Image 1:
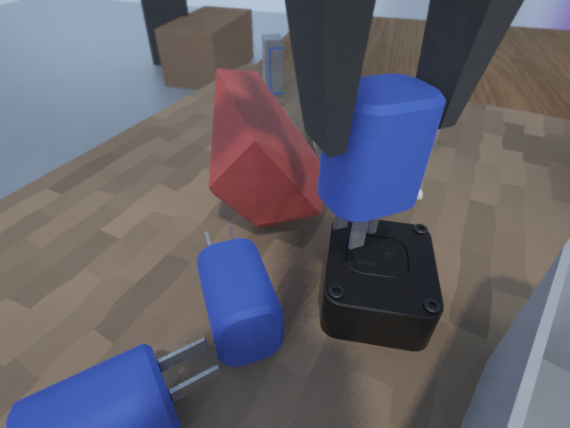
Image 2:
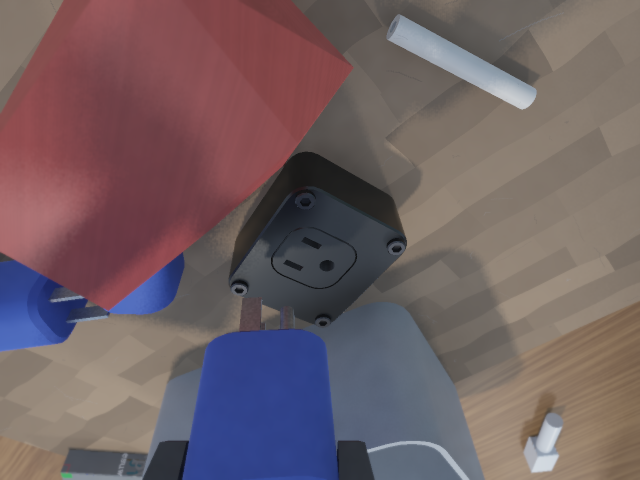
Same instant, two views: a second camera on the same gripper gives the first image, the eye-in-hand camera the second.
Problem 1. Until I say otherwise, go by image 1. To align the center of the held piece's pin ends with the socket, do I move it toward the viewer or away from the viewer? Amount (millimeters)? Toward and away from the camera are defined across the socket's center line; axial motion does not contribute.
away, 12.8 mm
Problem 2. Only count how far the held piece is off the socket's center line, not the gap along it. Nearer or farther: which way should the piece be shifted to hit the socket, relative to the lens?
Farther
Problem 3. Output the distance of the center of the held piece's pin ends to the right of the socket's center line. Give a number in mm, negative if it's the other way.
-9.7
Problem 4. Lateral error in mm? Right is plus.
-9.7 mm
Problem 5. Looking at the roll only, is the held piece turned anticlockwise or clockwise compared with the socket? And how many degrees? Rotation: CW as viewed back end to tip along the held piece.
anticlockwise, 33°
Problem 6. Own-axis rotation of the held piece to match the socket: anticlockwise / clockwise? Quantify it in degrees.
clockwise, 33°
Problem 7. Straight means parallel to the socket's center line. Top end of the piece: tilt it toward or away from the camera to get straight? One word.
toward
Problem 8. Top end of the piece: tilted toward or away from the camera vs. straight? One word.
away
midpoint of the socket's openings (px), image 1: [376, 254]
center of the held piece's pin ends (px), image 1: [358, 234]
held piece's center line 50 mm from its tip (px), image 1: [380, 121]
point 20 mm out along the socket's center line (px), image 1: [384, 222]
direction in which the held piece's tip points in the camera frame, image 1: [-0.03, 0.79, 0.61]
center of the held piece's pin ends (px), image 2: [269, 310]
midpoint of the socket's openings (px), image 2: [313, 259]
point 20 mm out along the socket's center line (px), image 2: [315, 299]
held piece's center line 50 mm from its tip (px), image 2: [263, 463]
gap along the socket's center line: 21.2 mm
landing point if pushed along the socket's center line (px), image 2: [272, 267]
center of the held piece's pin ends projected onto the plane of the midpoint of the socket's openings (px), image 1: [351, 269]
